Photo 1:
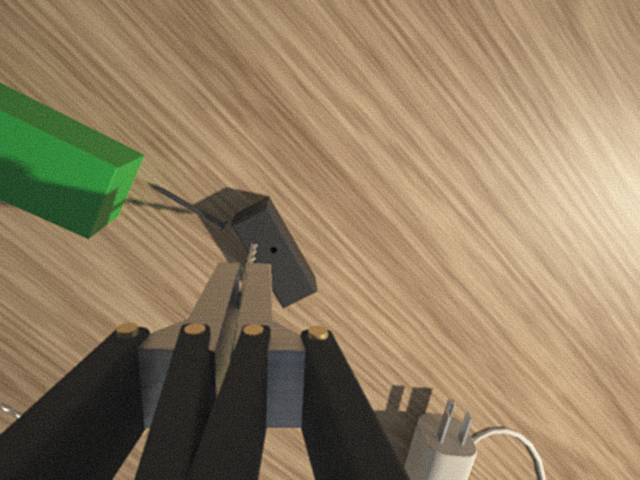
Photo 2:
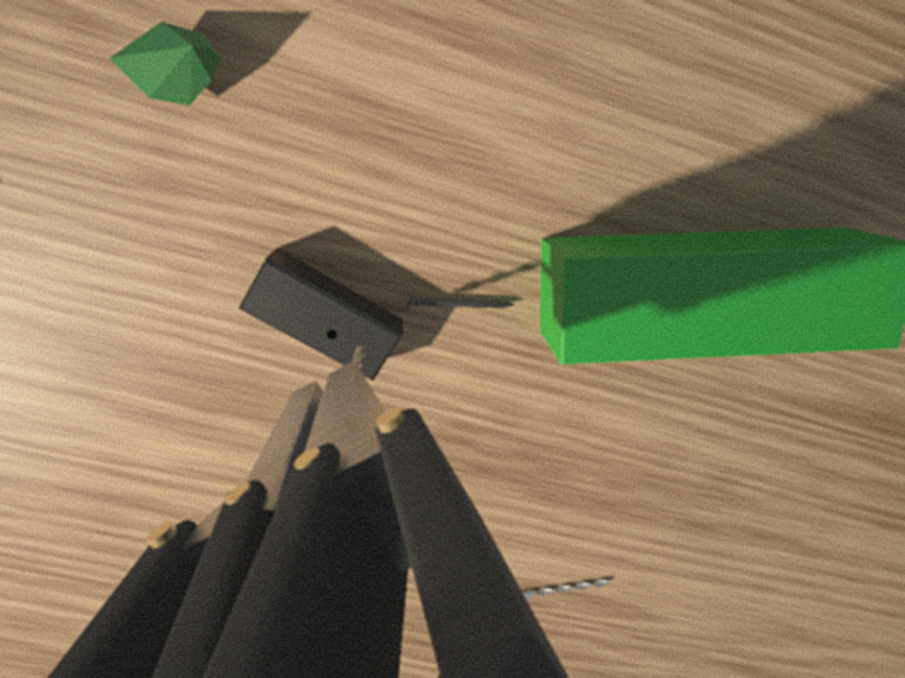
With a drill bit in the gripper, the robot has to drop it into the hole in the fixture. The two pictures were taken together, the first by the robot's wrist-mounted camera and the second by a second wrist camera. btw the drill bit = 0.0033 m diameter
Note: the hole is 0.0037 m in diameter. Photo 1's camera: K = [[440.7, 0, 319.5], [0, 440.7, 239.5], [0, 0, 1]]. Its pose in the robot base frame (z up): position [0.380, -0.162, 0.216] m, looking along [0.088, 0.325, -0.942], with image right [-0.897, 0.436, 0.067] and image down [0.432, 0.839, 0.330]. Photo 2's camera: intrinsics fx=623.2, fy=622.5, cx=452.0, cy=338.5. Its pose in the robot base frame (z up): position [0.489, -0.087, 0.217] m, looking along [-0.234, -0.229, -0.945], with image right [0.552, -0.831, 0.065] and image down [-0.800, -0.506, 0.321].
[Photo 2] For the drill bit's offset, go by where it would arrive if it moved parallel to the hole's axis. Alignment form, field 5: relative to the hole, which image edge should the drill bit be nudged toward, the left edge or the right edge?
Left edge
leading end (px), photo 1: (254, 244)
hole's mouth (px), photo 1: (273, 250)
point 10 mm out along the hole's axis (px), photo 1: (272, 257)
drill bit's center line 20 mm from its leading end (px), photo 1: (251, 261)
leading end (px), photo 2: (360, 347)
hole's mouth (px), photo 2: (331, 334)
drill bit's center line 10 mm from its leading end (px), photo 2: (358, 358)
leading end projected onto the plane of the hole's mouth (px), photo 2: (362, 338)
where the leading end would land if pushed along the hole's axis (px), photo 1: (256, 237)
